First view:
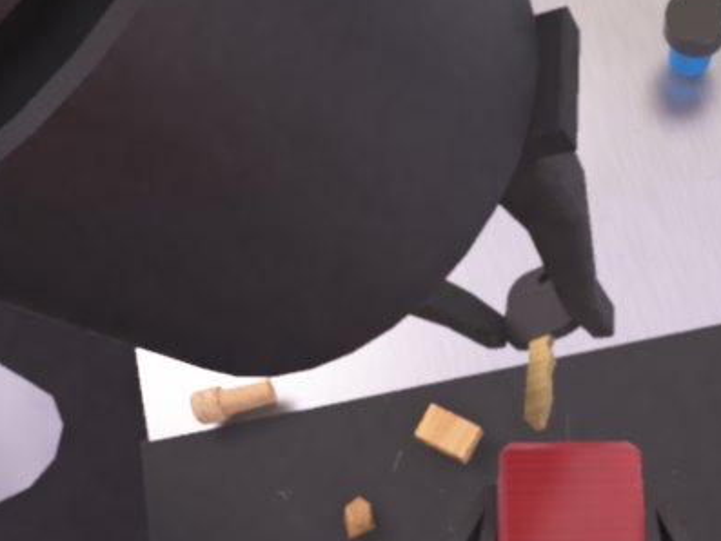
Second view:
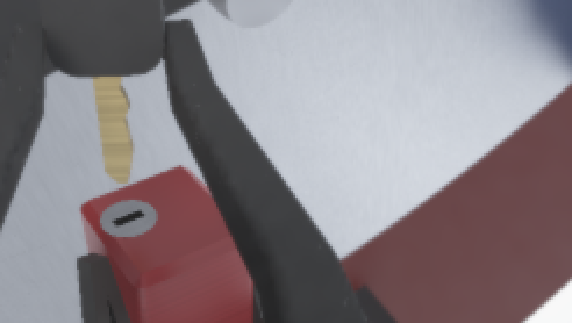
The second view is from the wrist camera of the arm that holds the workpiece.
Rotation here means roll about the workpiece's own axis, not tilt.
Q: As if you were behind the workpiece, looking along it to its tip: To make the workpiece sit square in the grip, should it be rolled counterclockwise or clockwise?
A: counterclockwise
